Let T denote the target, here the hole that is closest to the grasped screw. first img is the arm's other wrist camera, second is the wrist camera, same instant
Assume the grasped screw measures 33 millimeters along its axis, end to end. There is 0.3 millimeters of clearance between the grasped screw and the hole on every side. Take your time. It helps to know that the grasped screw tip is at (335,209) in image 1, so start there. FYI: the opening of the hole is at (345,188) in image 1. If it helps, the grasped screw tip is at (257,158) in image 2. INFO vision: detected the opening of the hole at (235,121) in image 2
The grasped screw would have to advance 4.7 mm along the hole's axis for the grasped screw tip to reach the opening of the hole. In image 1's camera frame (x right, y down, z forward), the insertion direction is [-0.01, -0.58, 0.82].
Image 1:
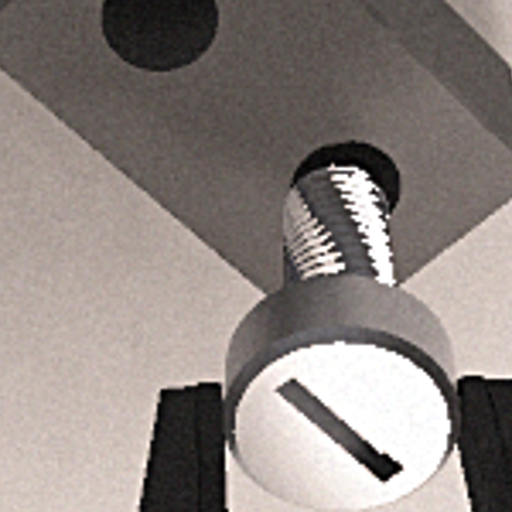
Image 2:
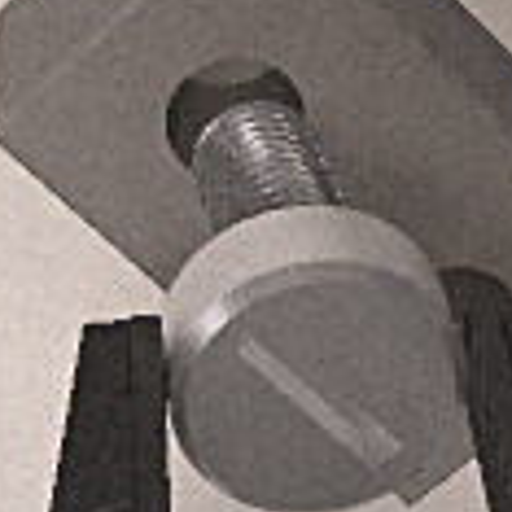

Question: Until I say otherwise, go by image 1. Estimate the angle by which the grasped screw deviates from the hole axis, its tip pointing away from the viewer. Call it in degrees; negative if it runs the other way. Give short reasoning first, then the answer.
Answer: If it were straight, the grasped screw would be seen about 33° from end-on
It's seen about 32° from end-on
Its back end leans 33 - 32 = 1° toward the viewer, so its tip points away from the viewer
Answer: 1
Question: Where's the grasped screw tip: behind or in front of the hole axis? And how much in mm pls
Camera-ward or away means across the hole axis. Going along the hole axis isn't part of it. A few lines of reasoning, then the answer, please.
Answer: Image 1: tip at (335,209), hole at (345,188)
Image 2: tip at (257,158), hole at (235,121)
Let g be the gap along the axis, d the offset away from image 1's camera, and s the offset to the right in image 1
s ≈ -1.2 mm
In image 1 it looks 1.7 mm out along the axis: 0.53 g + 0.85 d + 0.01 s = 1.7
In image 2 it looks 2.9 mm out along the axis: 0.45 g - 0.89 d + 0.04 s = 2.9
Solving: g = 4.7 mm, d = -0.9 mm
Answer: 0.9 mm in front
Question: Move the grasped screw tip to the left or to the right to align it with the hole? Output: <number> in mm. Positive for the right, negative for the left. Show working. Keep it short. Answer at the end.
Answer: Tip at (335,209), hole at (345,188)
Gap along the axis ≈ 4.7 mm
Pushed straight in, it lands at (331,182)
Its miss has a component of 13.0 px to the left
Scale that way ≈ 10.48 px/mm
Offset = 13.0 / 10.48 = 1.2 mm
Answer: 1.2
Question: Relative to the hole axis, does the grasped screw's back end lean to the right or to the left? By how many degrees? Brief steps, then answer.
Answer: Tip at (335,209)
30 mm back along its center line: (340,406)
If it were straight, that would be at (363,406)
The difference has a component of 22.5 px to the left
At about 12.4 px/mm, that's 22.5 / 12.4 = 1.8 mm
Its back end leans asin(1.8 / 30) = 3° that way, so its tip points to the right
Answer: 3° left
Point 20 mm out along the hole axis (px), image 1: (364,309)
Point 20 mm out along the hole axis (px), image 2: (250,251)
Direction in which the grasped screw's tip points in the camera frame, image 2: [-0.07, -0.48, 0.87]
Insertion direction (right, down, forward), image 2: [-0.01, -0.48, 0.88]
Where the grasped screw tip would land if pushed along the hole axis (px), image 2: (253,129)
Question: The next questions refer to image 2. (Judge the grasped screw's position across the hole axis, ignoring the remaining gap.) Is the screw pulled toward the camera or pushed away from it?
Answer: pushed
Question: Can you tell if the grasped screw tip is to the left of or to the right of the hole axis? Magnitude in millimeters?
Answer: 1.3 mm right
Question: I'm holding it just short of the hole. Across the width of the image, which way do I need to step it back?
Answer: To the left.
